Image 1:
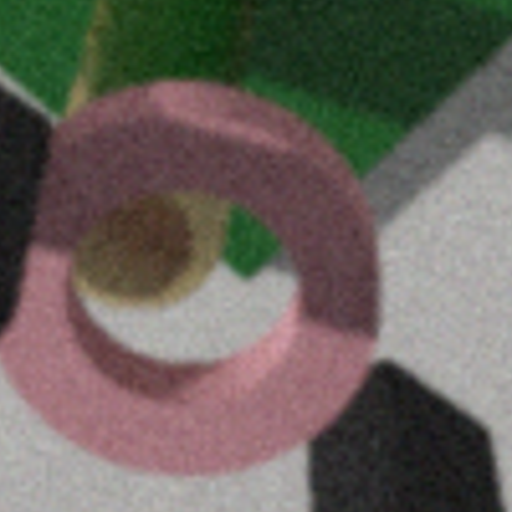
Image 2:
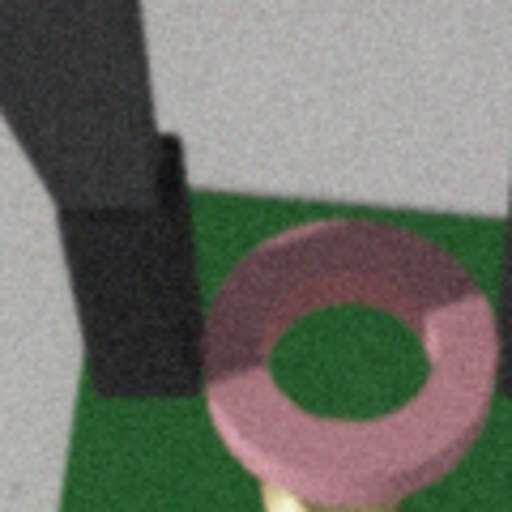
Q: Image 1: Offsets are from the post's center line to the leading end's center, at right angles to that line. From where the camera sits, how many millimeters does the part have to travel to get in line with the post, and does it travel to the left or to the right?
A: 3.8 mm, to the left

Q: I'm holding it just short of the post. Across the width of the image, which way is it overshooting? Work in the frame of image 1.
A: To the right.

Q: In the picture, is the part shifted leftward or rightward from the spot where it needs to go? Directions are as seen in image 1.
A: It's shifted rightward.

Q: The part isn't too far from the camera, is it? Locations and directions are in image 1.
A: No, it isn't.

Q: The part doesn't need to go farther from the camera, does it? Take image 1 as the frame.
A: Yes, it does.
